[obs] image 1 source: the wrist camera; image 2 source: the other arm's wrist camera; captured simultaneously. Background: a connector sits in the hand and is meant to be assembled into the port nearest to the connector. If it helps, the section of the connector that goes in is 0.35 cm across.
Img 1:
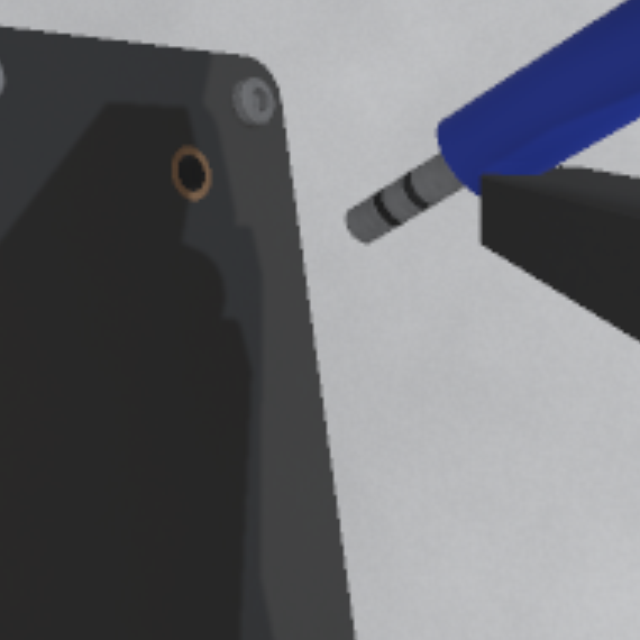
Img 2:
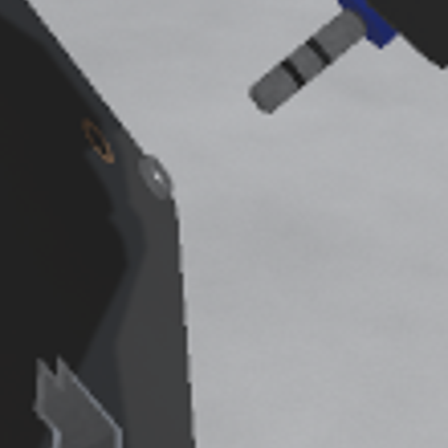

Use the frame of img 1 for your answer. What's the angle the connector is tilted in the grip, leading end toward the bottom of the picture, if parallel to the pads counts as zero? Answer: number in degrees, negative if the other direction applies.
36
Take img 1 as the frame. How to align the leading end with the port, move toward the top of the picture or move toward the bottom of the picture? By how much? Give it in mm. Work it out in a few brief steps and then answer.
Leading end at (355, 228), port at (191, 173)
Gap along the axis ≈ 17.8 mm
Pushed straight in, it lands at (221, 247)
Its miss has a component of 78.5 px toward the bottom of the picture
Scale that way ≈ 9.78 px/mm
Offset = 78.5 / 9.78 = 8.0 mm
Final answer: 8.0 mm up
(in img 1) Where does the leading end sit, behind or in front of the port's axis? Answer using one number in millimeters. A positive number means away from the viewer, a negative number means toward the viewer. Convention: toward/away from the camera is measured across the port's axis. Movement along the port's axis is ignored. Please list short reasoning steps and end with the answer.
Img 1: leading end at (355, 228), port at (191, 173)
Img 2: leading end at (256, 103), port at (98, 141)
Let g be the gap along the axis, d the offset away from img 1's camera, and s the offset downward in img 1
s ≈ 8.0 mm
In img 1 it looks 13.8 mm out along the axis: 0.7 g + 0.71 d - 0.03 s = 13.8
In img 2 it looks 5.6 mm across the axis (down is positive): 0.9 d + 0.45 s = 5.6
Solving: g = 17.8 mm, d = 2.2 mm
Final answer: 2.2
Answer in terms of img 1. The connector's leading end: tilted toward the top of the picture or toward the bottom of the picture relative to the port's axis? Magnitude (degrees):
18° down
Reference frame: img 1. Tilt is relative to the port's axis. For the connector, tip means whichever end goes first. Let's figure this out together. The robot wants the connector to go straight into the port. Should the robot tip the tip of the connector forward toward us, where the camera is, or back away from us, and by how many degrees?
Back away from us, 2 degrees.
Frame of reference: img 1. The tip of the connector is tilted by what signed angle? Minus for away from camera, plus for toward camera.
+2°
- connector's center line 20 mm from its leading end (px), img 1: (525, 124)
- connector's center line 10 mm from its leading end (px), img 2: (330, 42)
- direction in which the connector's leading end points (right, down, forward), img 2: [-0.78, 0.62, -0.12]
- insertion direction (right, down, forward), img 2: [-0.82, 0.55, 0.19]
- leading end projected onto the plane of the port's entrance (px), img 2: (115, 194)
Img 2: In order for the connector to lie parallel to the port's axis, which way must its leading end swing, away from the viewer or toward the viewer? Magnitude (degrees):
17° away
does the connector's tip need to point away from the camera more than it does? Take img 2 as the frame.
yes
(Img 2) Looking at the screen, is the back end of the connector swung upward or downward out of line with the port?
upward
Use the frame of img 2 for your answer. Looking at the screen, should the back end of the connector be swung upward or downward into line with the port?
downward
